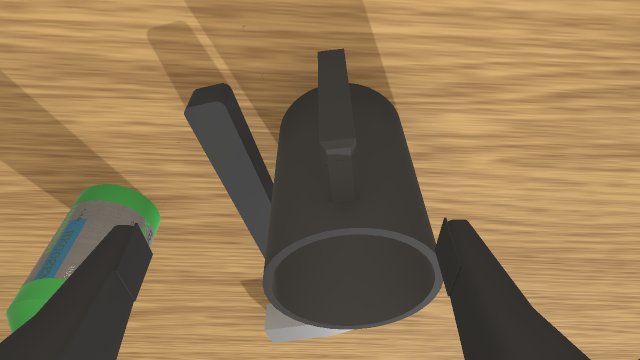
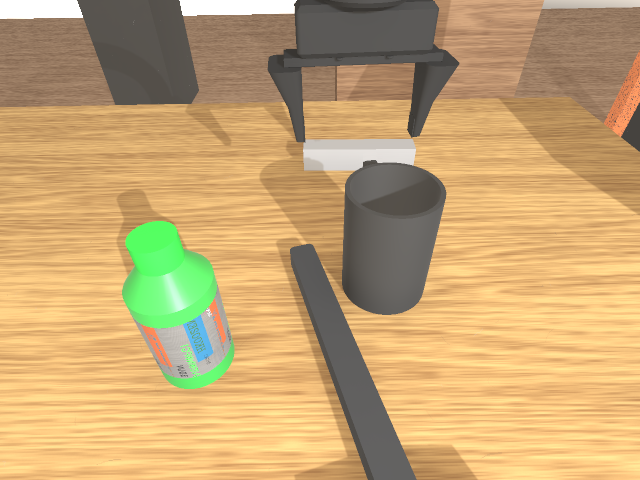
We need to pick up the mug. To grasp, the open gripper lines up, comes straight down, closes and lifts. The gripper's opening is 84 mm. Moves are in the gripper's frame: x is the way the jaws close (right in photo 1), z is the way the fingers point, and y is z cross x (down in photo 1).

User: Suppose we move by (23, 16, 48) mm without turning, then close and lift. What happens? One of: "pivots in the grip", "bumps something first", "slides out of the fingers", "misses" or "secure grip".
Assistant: slides out of the fingers

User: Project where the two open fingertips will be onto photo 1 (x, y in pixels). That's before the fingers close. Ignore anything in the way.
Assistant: (252, 170) and (459, 166)

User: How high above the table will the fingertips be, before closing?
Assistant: 69 mm
